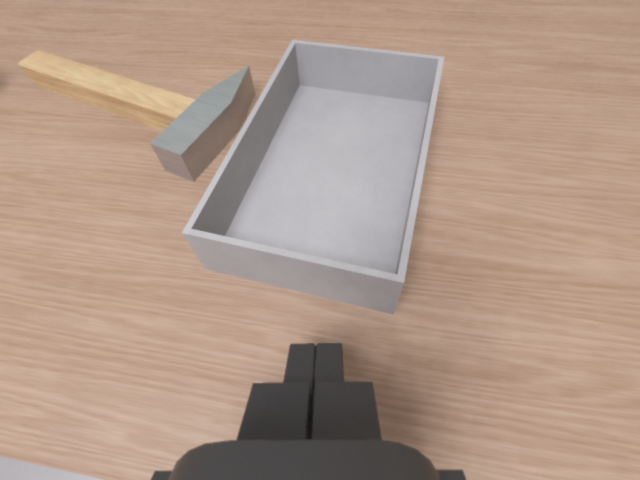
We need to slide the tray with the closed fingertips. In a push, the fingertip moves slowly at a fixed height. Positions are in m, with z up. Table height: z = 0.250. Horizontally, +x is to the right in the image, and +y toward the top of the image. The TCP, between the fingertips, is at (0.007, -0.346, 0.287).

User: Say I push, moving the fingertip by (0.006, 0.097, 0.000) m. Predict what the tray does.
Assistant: It slides along with almost no turn.
